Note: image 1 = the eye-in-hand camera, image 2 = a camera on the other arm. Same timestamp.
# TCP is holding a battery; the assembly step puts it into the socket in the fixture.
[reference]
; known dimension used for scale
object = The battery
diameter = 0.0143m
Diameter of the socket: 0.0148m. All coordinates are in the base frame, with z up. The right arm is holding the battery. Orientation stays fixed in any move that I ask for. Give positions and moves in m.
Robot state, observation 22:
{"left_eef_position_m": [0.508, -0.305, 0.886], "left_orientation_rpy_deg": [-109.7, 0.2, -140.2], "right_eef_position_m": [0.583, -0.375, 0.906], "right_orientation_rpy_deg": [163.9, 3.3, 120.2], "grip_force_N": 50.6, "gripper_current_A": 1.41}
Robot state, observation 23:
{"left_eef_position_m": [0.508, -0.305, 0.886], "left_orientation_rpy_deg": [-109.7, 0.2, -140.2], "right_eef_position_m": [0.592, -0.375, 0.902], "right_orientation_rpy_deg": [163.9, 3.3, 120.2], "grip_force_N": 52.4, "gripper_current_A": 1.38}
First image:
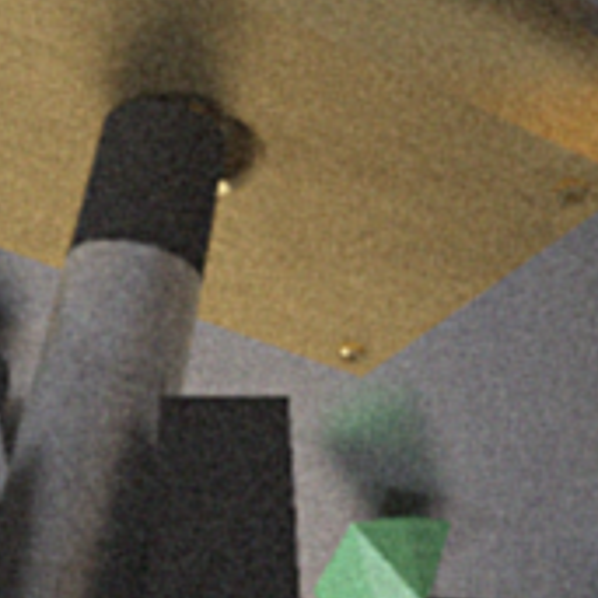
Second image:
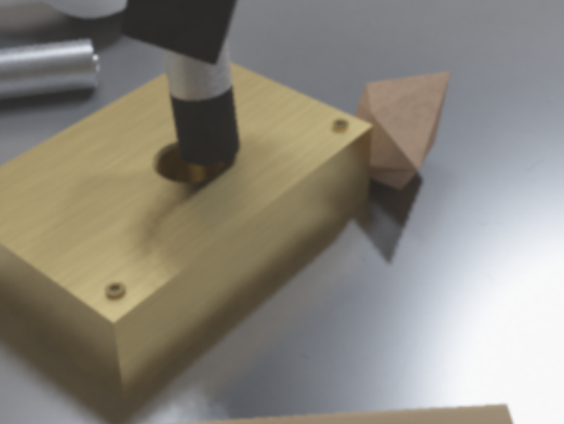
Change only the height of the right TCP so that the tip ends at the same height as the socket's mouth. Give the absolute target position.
[0.592, -0.375, 0.901]
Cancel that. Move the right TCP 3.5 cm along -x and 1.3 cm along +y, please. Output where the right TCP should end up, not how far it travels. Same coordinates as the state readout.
[0.557, -0.362, 0.902]
